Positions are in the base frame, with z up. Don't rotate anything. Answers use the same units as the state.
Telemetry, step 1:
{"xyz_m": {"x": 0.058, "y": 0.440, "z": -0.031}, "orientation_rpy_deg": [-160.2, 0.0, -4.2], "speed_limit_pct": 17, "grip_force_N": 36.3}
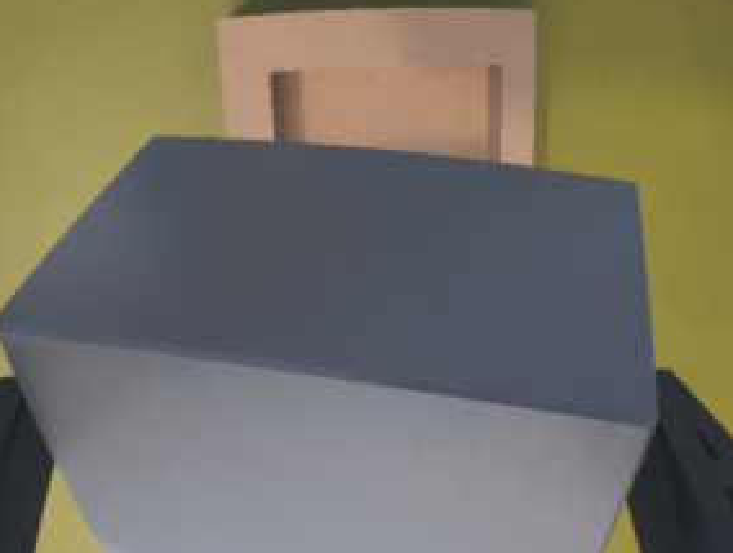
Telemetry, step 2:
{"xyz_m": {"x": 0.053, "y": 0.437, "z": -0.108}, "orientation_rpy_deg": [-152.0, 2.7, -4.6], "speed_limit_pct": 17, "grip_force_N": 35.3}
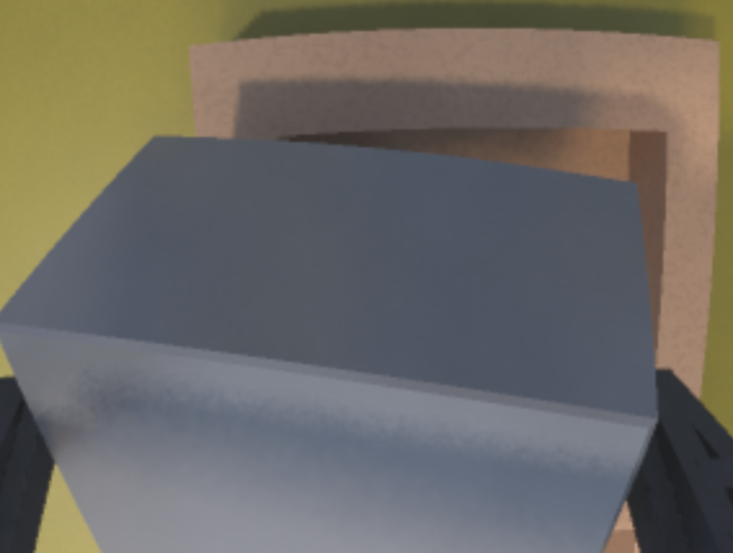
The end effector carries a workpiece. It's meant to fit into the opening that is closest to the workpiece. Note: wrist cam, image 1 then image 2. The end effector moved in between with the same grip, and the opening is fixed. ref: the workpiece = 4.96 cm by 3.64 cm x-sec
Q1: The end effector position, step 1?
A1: {"x": 0.058, "y": 0.440, "z": -0.031}
